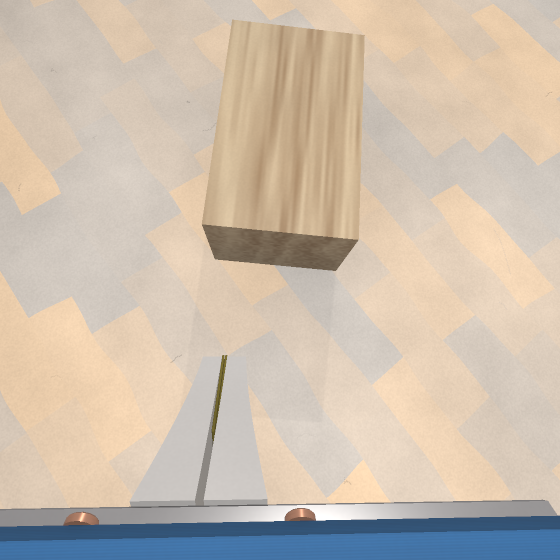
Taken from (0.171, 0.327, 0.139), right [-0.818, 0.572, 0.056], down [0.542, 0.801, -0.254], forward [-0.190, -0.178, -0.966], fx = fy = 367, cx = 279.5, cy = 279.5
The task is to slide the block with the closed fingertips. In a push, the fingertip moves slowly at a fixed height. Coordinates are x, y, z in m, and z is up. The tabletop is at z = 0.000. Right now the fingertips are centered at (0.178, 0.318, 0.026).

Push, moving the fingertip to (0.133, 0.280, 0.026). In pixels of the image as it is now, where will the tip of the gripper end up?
(275, 193)

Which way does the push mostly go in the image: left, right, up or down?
up

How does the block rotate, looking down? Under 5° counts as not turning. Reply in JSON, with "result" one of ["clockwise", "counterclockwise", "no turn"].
{"result": "no turn"}
